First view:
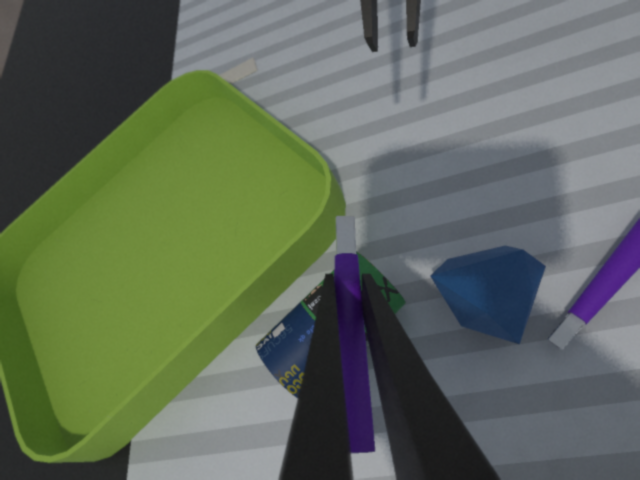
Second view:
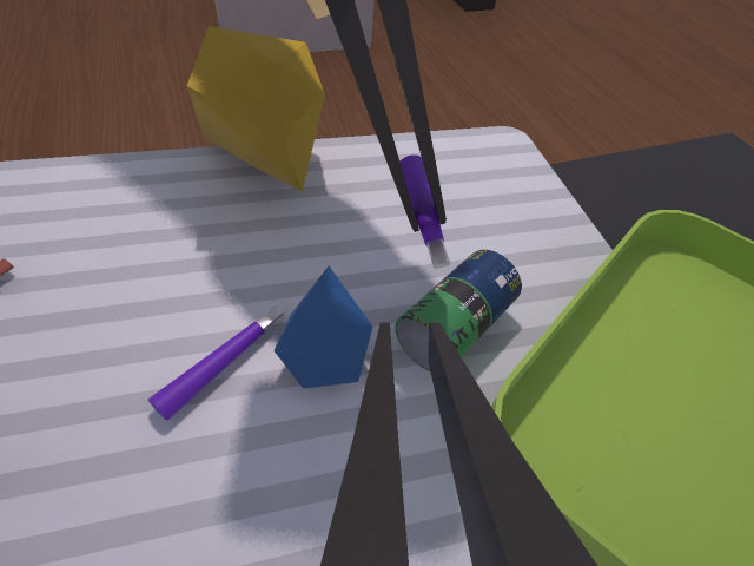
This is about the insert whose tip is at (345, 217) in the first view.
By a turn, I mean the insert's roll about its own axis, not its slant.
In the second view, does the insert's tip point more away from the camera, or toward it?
Toward
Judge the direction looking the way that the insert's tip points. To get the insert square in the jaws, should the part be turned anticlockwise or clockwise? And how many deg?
0°
